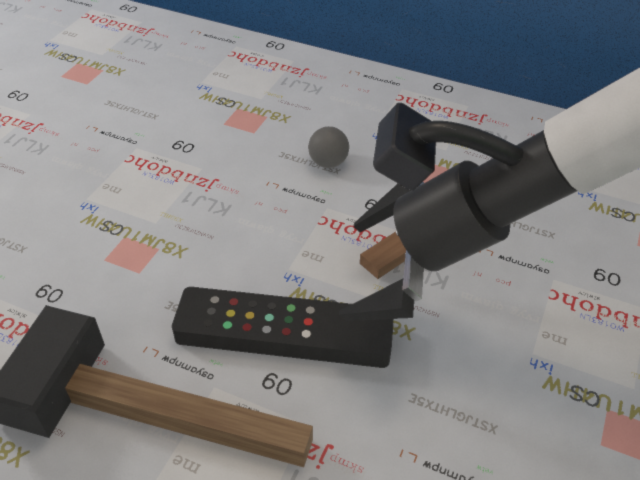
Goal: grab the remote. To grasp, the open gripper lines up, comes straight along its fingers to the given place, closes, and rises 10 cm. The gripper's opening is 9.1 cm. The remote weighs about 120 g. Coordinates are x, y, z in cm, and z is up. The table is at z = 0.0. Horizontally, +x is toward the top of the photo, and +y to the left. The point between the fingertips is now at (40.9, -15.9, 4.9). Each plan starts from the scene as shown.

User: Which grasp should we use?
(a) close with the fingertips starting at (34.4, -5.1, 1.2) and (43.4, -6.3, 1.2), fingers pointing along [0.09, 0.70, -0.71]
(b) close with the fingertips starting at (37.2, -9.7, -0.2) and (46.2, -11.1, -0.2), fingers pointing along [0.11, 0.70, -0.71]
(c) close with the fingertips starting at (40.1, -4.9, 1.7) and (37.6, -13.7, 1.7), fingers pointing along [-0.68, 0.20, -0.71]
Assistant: (a)
